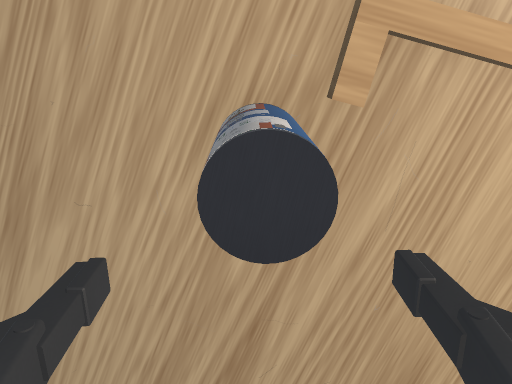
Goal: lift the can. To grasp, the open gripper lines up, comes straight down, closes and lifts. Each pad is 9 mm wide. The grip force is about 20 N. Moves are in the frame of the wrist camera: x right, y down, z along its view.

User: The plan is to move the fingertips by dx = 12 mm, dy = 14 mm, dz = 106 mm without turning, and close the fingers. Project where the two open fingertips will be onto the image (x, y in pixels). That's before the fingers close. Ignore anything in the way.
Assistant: [194, 261] and [351, 257]

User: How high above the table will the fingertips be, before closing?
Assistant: 89 mm

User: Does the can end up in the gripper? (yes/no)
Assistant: no

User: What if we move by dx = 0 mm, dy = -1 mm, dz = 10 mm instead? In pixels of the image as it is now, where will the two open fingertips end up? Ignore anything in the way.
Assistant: [119, 266] and [383, 259]
